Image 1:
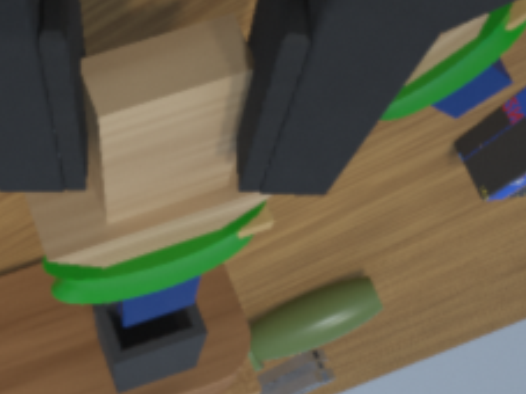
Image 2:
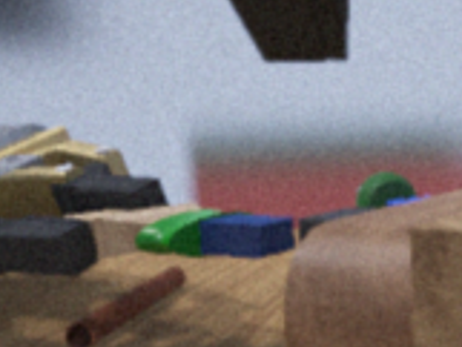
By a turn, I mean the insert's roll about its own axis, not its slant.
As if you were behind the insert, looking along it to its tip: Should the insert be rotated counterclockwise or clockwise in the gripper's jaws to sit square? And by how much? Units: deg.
20° clockwise
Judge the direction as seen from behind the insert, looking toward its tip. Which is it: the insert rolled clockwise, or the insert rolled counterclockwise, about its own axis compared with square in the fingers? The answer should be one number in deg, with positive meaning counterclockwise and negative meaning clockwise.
+20
